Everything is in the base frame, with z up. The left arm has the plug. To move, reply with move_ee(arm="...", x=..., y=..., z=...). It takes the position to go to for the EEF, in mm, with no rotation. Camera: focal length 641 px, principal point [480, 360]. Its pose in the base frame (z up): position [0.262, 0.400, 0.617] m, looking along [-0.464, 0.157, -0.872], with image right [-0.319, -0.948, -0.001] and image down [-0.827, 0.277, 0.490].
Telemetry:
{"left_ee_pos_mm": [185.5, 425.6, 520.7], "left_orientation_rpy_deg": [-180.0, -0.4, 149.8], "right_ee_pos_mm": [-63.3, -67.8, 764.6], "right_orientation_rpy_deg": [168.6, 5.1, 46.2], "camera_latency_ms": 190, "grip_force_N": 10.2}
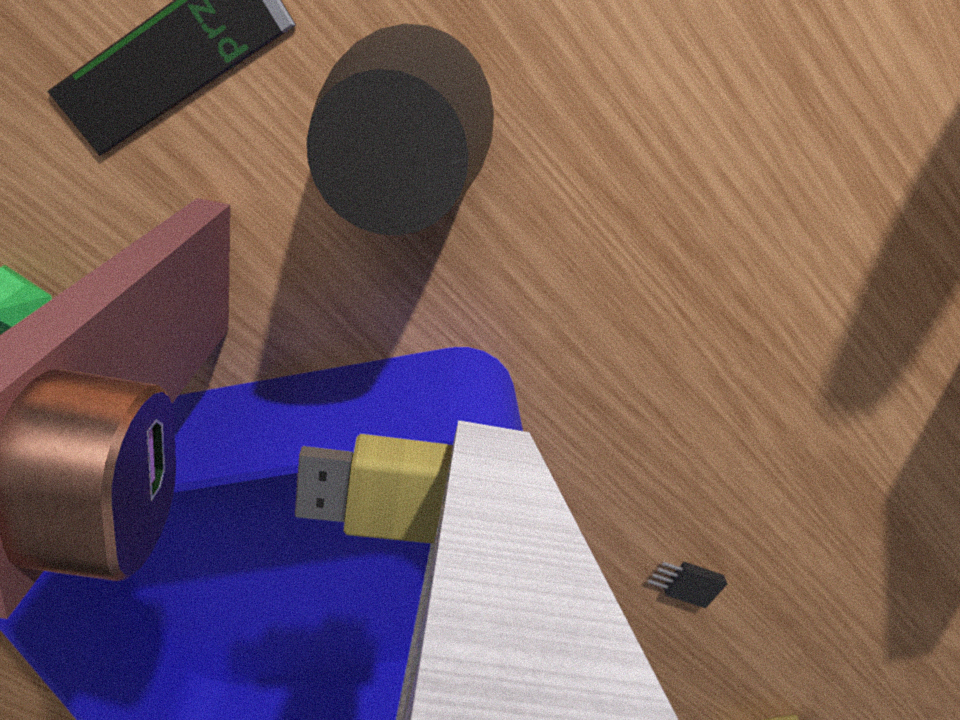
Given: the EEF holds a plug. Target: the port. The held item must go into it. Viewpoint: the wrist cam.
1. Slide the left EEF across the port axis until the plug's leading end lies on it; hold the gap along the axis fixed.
move_ee(arm="left", x=185.5, y=425.6, z=520.9)

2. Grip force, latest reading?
10.2 N
